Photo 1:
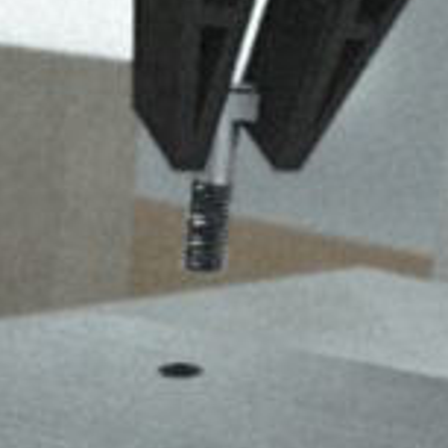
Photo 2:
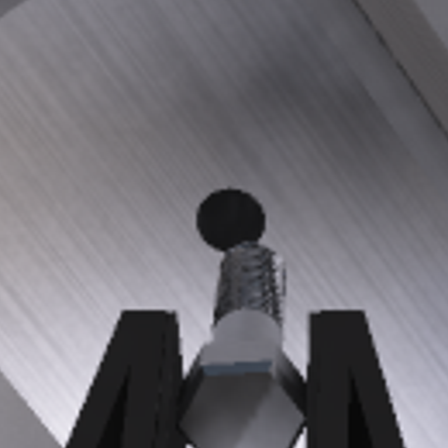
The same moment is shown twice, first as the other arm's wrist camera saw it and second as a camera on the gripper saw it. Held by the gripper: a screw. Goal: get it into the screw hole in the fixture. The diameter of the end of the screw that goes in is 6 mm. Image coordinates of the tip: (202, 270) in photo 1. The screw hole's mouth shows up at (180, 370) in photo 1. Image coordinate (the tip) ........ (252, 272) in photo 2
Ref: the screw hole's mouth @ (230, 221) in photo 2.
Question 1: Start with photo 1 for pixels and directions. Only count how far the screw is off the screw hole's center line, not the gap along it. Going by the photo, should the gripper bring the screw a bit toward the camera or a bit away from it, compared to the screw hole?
A bit toward the camera, 2 mm.
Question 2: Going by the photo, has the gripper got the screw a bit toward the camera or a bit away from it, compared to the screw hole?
A bit away from the camera, 2 mm.
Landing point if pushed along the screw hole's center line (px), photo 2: (260, 213)
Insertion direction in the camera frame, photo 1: [-0.11, 0.98, 0.18]
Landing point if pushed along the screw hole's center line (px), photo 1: (196, 366)
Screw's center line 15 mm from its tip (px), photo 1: (214, 162)
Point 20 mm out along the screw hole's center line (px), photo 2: (215, 308)
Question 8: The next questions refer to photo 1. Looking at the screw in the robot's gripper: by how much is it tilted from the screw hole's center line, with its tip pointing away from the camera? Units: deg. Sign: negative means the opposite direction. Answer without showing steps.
2
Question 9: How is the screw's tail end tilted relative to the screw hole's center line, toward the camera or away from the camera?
Toward
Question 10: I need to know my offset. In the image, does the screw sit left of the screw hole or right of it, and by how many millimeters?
Right of it, 2 mm
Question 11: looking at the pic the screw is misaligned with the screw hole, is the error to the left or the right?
to the right
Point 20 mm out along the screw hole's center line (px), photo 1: (189, 227)
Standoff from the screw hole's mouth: 14 mm
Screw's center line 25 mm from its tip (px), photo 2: (242, 416)
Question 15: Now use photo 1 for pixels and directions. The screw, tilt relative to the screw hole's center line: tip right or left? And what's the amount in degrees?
Left, 2°
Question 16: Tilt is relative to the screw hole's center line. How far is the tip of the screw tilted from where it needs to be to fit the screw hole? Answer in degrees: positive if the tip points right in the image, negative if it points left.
-2°
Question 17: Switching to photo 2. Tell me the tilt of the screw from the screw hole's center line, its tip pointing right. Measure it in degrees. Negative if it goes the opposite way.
-2
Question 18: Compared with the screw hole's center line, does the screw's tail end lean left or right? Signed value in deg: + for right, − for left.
2
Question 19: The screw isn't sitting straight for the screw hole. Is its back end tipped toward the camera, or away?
Away
